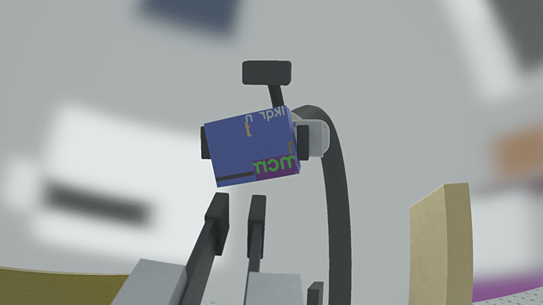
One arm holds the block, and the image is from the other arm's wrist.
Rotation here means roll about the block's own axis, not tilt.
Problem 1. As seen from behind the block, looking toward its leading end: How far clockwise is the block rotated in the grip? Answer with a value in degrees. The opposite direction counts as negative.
11
